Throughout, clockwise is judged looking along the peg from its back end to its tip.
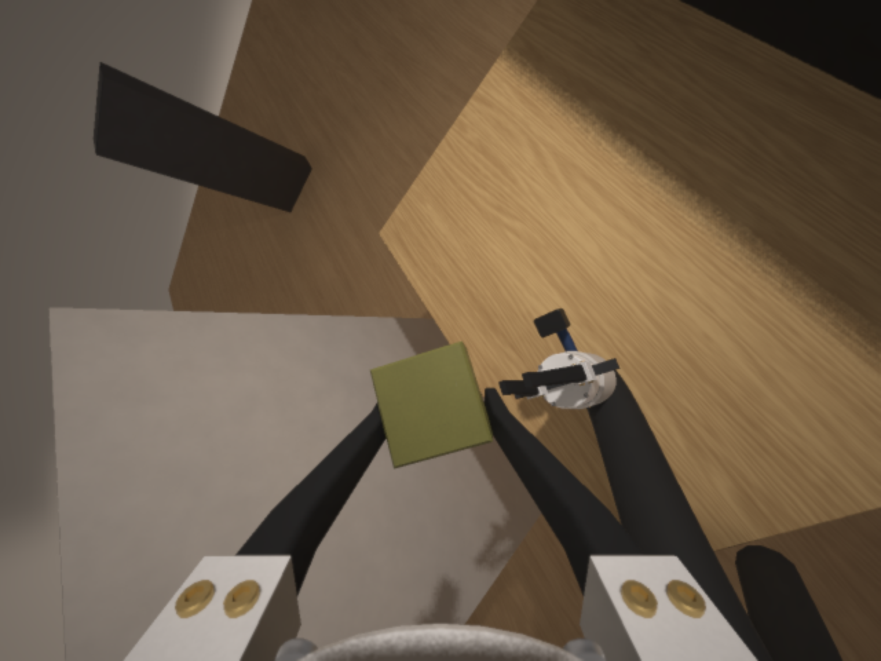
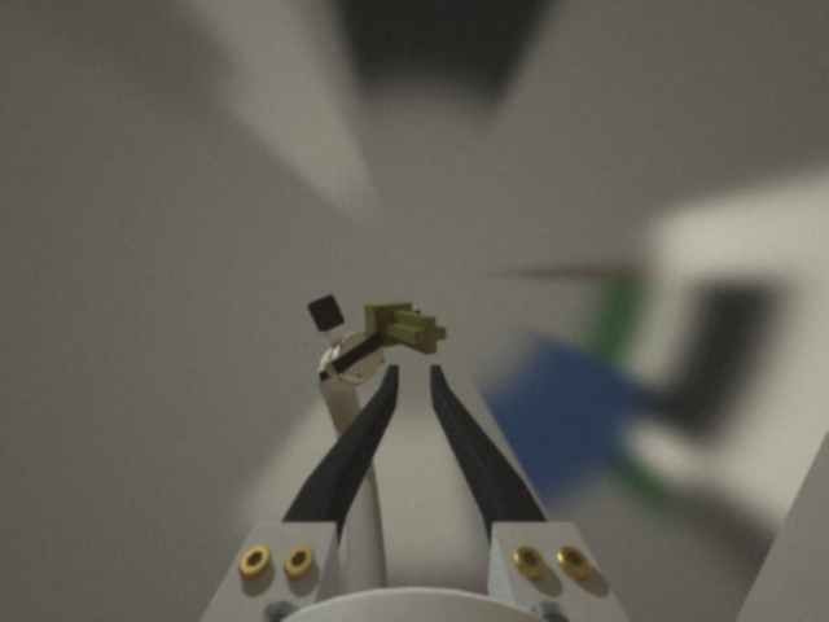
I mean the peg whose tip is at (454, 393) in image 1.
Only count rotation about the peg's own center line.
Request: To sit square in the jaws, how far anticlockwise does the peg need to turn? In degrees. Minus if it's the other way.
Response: -16
